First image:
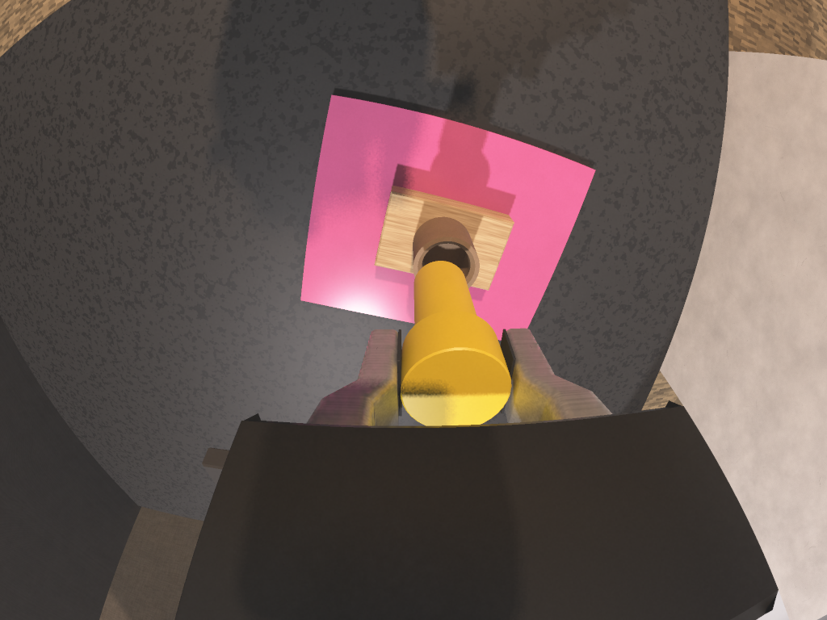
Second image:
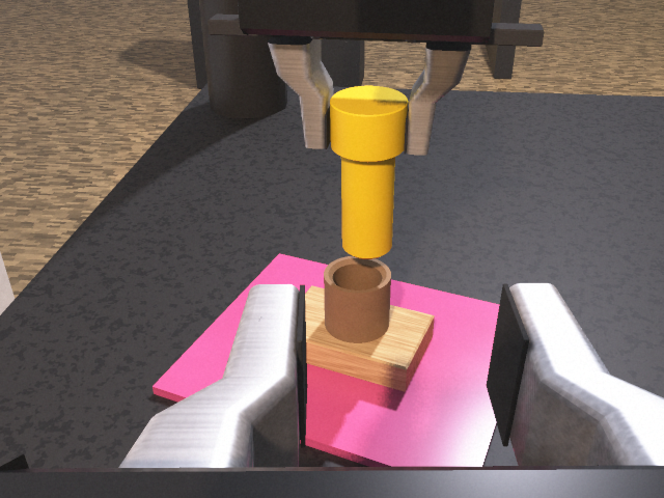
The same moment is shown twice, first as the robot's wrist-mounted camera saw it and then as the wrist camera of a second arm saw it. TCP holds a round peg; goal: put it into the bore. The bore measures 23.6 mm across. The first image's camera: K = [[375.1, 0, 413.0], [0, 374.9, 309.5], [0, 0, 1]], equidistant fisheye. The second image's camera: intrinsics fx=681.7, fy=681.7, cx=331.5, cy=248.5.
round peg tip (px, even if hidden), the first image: (439, 283)
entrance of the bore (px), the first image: (446, 267)
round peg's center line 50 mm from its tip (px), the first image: (450, 348)
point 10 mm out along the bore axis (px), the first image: (448, 277)
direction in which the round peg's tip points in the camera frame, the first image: [-0.01, -0.49, 0.87]
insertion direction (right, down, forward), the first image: [-0.01, -0.54, 0.84]
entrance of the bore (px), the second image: (357, 273)
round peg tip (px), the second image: (367, 247)
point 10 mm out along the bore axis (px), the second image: (357, 255)
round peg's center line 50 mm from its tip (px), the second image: (368, 149)
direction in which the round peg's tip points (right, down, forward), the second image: [0.02, 0.82, 0.57]
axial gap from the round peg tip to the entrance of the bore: 15 mm
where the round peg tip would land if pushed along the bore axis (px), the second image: (366, 274)
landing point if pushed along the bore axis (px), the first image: (437, 268)
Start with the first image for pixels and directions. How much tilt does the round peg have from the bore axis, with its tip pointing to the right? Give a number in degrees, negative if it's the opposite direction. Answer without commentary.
-1
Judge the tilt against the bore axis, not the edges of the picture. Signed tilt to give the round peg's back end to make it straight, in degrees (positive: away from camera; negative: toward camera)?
+3°
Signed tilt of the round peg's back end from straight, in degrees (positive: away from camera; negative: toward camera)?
-3°
